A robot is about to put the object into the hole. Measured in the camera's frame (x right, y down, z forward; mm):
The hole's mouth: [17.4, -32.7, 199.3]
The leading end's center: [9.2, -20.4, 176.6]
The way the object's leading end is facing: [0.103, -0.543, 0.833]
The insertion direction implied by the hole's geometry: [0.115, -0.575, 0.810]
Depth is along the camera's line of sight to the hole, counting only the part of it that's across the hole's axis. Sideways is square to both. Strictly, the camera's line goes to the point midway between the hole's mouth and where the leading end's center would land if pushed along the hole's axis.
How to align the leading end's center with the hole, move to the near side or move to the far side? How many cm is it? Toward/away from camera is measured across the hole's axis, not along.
Far side, 0.27 cm

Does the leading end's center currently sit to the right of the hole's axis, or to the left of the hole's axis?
Left

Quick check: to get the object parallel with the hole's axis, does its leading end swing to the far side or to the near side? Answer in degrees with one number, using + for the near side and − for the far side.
+2

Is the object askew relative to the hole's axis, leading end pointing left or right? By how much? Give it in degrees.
Left, 1°
